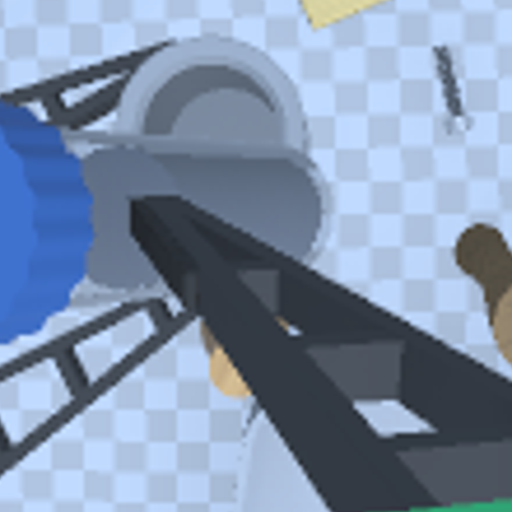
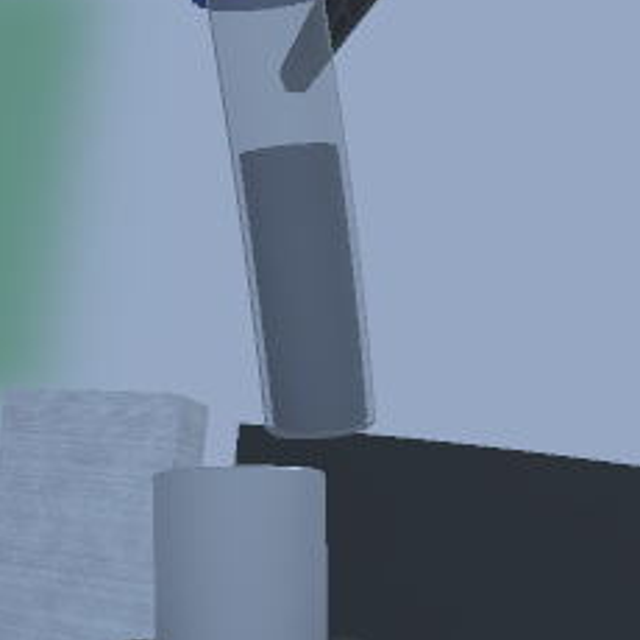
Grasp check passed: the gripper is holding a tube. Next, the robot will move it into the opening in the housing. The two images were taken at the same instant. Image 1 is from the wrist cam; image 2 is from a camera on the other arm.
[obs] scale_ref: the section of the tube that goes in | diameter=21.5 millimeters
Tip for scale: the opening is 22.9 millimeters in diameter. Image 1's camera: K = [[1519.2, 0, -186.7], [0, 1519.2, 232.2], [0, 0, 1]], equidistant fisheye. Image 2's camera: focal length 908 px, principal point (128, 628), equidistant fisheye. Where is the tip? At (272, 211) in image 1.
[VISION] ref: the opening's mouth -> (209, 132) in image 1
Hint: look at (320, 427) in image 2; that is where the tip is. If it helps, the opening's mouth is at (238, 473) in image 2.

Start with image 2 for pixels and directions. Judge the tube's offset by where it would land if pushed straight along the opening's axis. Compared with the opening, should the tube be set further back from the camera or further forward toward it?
Further forward
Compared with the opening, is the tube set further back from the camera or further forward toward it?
Further back
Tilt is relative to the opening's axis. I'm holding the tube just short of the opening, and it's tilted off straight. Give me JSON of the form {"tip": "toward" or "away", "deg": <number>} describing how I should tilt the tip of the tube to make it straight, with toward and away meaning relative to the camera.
{"tip": "toward", "deg": 19}
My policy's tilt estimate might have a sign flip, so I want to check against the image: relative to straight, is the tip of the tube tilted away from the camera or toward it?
The tip is tilted away from the camera.
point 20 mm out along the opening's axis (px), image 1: (198, 122)
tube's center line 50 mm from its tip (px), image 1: (130, 216)
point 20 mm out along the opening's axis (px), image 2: (235, 368)
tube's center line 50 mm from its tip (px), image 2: (290, 167)
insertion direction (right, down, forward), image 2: [0.02, 1.00, 0.08]
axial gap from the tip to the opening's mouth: 0.0091 m
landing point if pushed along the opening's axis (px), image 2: (322, 475)
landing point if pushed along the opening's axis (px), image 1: (274, 212)
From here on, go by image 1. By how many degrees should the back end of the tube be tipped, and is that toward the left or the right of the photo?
19°, toward the right.
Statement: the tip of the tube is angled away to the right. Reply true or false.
true
